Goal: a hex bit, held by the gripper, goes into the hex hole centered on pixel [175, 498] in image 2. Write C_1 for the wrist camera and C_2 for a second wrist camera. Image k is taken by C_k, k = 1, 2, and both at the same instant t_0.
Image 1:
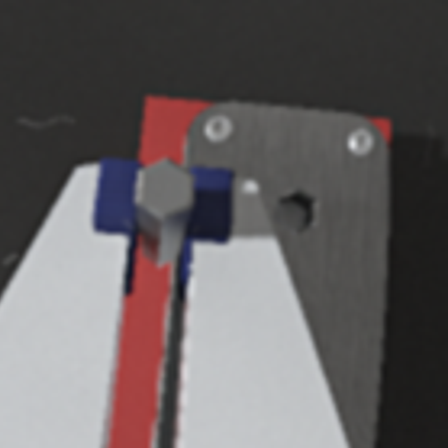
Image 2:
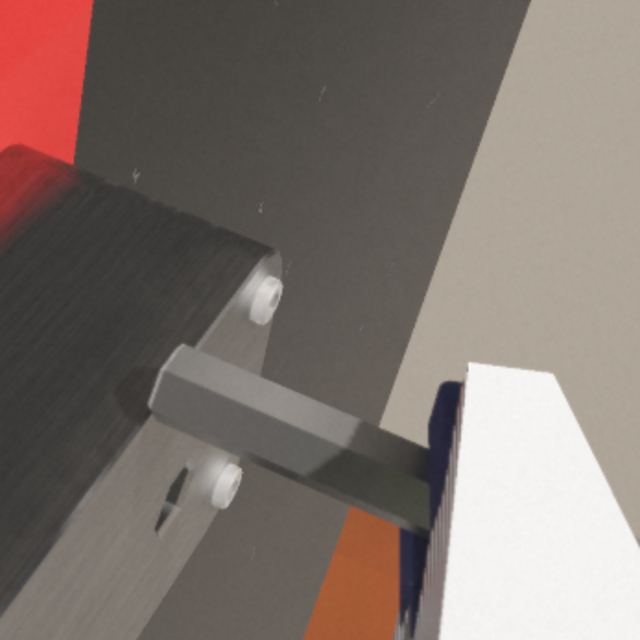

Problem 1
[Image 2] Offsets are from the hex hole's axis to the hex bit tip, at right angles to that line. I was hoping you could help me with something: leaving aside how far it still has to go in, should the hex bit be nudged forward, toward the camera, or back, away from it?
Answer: back

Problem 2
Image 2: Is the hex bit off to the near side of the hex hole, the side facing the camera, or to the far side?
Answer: near

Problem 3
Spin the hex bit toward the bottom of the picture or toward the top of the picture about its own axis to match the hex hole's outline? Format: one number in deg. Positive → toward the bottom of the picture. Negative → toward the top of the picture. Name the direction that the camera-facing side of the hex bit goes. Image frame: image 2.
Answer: -1

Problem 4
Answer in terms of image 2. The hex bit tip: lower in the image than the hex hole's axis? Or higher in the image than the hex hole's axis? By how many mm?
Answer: Higher, 8.2 mm

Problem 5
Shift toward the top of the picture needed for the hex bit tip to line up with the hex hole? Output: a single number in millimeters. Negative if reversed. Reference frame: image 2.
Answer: -8.2

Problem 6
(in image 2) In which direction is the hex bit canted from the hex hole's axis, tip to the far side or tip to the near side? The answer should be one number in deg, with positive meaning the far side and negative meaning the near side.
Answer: 0
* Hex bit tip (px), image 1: [160, 247]
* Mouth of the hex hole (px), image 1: [297, 210]
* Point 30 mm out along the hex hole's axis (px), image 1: [343, 166]
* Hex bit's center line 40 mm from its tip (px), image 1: [164, 198]
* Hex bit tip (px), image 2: [165, 380]
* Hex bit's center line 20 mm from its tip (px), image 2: [402, 482]
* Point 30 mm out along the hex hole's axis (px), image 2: [490, 636]
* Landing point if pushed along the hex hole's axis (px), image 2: [163, 379]
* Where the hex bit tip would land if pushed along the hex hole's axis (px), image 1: [160, 247]
